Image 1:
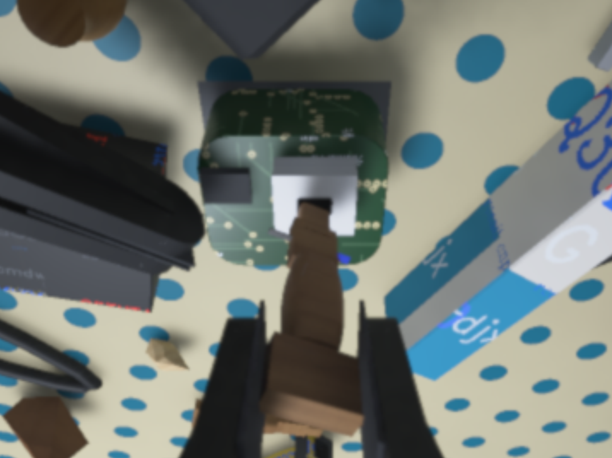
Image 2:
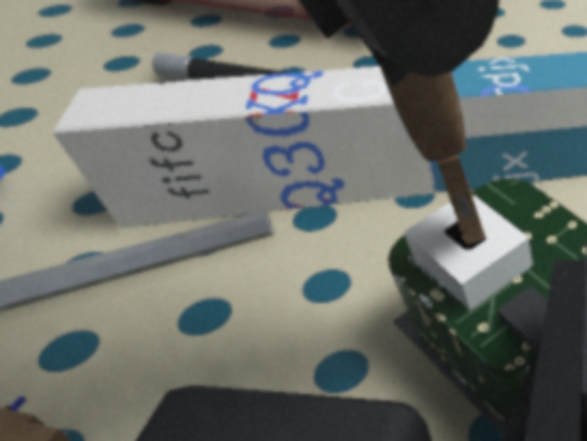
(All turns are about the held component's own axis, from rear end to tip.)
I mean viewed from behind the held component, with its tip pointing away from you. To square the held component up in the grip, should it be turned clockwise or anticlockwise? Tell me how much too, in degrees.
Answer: anticlockwise, 23.5°
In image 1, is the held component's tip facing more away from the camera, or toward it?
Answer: away
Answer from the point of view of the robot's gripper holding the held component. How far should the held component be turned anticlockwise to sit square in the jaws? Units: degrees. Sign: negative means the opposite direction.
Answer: 23.5
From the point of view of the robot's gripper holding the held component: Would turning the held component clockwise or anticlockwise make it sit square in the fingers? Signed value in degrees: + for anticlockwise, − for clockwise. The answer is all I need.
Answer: 23.5
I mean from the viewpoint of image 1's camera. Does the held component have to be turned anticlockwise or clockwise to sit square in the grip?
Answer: anticlockwise
